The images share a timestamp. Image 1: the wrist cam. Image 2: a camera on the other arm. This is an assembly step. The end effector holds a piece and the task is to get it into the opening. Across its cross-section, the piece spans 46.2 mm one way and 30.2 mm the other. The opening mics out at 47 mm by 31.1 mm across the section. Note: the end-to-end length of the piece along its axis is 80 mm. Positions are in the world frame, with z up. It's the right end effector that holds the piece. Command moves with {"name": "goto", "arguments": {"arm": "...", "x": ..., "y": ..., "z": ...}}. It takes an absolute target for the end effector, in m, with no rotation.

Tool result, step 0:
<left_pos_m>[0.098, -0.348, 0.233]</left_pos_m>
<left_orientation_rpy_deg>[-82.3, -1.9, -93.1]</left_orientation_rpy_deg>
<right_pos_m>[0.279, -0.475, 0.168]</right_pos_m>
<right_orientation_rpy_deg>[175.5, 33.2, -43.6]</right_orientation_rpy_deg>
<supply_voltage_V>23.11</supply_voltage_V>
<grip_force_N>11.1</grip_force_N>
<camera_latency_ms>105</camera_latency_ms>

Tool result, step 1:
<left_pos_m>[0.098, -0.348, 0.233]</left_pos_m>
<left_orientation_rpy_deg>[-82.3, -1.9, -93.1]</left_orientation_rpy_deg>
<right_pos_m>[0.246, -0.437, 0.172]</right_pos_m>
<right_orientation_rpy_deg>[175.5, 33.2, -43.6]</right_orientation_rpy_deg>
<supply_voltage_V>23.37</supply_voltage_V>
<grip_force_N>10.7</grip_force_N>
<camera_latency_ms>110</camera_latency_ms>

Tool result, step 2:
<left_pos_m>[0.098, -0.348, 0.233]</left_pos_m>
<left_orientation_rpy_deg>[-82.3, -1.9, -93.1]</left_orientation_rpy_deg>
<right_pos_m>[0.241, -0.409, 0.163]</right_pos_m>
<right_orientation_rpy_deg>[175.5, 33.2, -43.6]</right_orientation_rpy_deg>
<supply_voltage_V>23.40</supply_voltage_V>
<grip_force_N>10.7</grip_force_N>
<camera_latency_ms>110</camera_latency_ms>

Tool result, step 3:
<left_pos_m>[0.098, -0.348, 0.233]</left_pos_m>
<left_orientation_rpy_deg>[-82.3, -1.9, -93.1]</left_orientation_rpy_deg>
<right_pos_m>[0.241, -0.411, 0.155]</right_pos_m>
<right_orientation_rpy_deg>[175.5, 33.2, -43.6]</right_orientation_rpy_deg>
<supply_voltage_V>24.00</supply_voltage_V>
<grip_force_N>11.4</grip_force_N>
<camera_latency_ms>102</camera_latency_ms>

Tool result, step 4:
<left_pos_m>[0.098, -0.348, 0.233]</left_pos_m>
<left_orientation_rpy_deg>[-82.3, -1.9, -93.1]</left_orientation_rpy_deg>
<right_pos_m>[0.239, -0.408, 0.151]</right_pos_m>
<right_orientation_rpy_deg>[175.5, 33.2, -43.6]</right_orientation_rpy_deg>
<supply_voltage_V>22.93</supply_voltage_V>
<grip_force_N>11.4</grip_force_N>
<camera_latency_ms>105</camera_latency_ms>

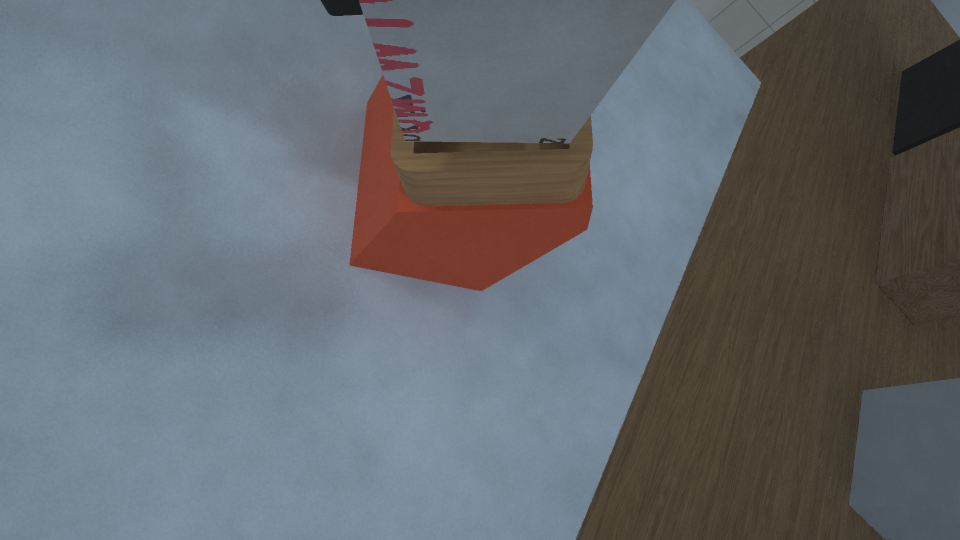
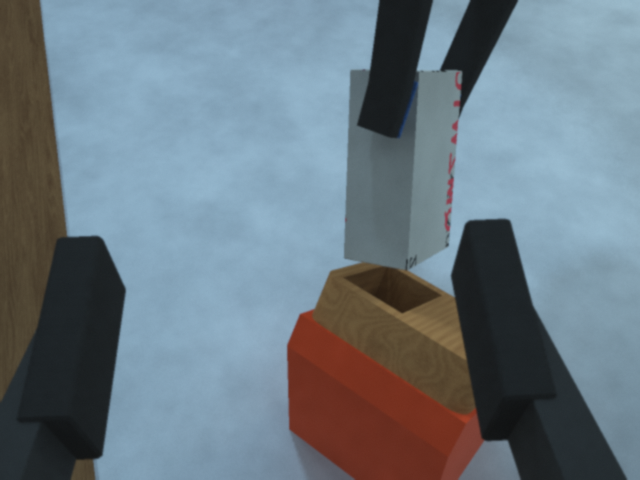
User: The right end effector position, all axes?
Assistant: [0.239, -0.408, 0.151]

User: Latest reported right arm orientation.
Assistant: [175.5, 33.2, -43.6]

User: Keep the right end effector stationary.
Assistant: {"name": "goto", "arguments": {"arm": "right", "x": 0.239, "y": -0.408, "z": 0.151}}

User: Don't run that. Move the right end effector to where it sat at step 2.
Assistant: {"name": "goto", "arguments": {"arm": "right", "x": 0.241, "y": -0.409, "z": 0.163}}
